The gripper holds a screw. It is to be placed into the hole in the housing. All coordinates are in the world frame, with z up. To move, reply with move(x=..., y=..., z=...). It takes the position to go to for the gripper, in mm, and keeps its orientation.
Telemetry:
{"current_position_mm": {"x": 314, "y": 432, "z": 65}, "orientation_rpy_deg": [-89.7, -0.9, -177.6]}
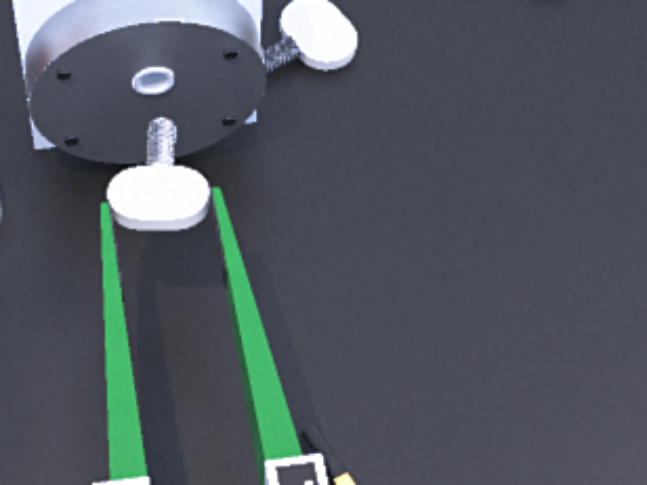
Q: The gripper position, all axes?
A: {"x": 314, "y": 432, "z": 65}
